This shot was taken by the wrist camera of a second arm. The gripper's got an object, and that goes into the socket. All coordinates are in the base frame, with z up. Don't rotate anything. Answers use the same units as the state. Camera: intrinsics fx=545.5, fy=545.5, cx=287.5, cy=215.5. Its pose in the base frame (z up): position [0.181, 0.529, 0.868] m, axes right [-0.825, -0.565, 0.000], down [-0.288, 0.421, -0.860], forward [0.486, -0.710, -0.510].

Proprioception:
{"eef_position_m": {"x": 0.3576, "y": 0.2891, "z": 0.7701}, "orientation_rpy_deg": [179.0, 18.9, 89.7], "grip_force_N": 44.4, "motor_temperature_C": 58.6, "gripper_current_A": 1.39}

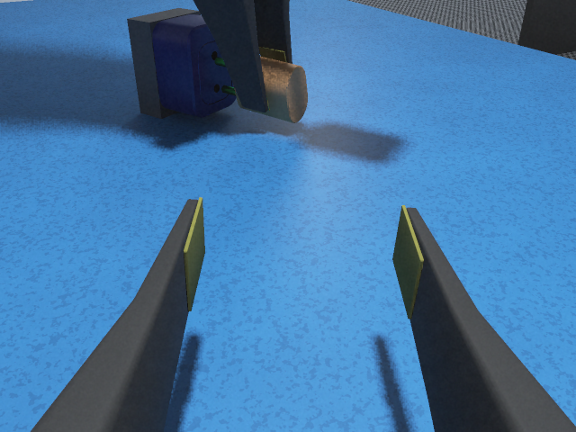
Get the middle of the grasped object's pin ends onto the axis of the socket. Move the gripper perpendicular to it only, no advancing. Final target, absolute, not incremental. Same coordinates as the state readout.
{"x": 0.3576, "y": 0.2891, "z": 0.7712}
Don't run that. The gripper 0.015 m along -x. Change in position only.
{"x": -0.0150, "y": 0.0000, "z": 0.0000}
